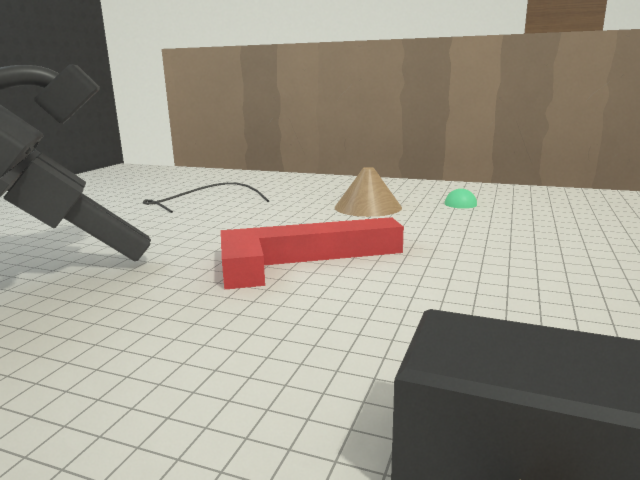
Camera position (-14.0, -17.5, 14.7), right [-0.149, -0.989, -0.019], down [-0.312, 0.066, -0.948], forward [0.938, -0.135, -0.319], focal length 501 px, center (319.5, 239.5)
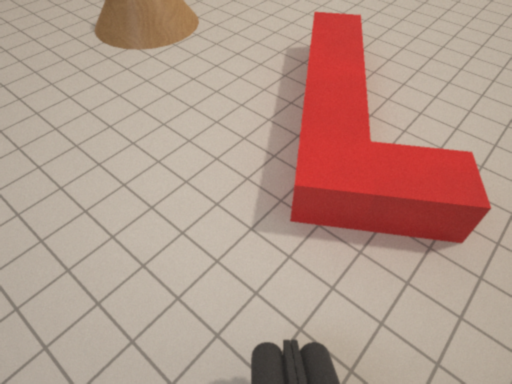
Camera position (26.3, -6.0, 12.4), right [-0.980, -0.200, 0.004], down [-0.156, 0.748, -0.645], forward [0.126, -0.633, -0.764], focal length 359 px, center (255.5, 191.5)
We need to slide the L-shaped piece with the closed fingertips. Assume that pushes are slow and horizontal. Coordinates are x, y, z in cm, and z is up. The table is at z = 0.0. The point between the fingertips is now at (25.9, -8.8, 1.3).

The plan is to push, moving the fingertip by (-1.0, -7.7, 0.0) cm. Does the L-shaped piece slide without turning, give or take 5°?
Yes
